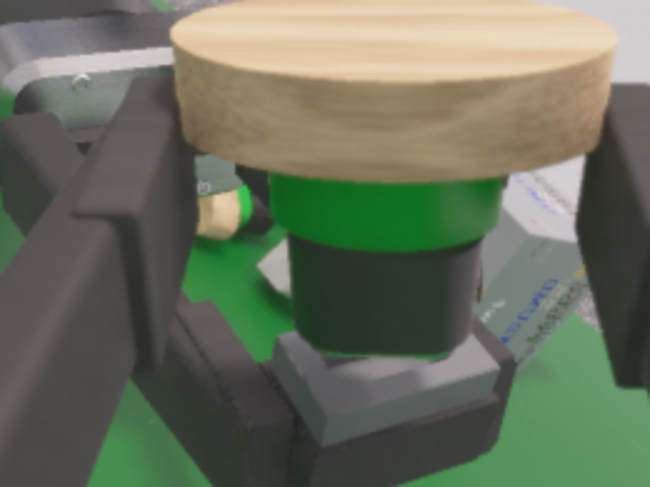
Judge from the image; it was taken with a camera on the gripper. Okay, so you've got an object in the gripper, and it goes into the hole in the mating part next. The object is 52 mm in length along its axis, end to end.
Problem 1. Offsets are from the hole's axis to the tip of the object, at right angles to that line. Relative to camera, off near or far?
Near

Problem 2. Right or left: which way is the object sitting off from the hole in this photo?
left

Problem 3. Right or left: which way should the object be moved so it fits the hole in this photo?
right

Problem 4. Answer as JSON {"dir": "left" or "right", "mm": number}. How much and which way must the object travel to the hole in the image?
{"dir": "right", "mm": 2}

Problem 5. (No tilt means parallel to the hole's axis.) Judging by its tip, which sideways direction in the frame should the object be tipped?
Left

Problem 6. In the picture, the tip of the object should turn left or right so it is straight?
left

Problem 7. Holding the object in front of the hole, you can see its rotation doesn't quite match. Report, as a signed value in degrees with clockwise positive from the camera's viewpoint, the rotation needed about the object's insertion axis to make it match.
-31 degrees

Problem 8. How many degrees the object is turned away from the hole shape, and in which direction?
31° clockwise
